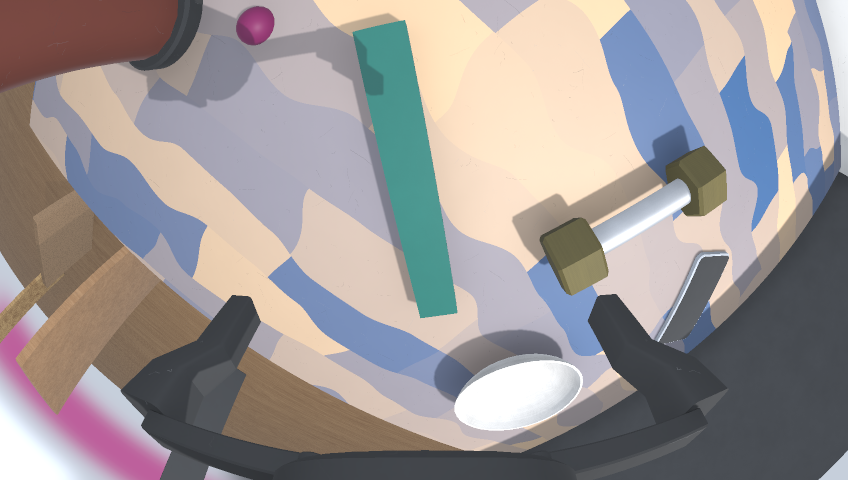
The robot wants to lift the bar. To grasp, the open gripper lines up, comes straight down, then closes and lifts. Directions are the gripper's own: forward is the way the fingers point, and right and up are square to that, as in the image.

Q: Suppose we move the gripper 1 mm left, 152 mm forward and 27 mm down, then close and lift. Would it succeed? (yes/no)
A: yes

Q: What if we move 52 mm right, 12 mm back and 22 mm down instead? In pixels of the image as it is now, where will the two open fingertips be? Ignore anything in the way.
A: (417, 392) and (686, 356)

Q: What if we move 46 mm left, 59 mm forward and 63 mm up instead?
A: (204, 108) and (444, 82)

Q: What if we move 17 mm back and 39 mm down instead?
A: (277, 417) and (571, 416)
